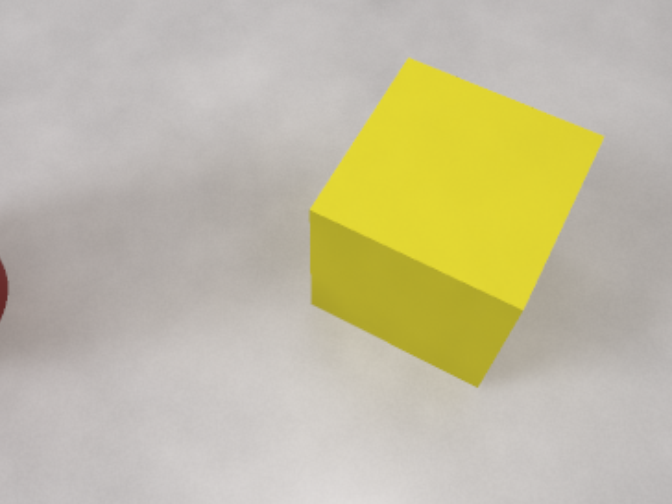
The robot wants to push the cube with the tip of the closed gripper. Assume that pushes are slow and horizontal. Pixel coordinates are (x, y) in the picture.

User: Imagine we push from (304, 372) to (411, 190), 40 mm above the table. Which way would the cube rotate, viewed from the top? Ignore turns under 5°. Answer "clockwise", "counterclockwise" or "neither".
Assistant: clockwise
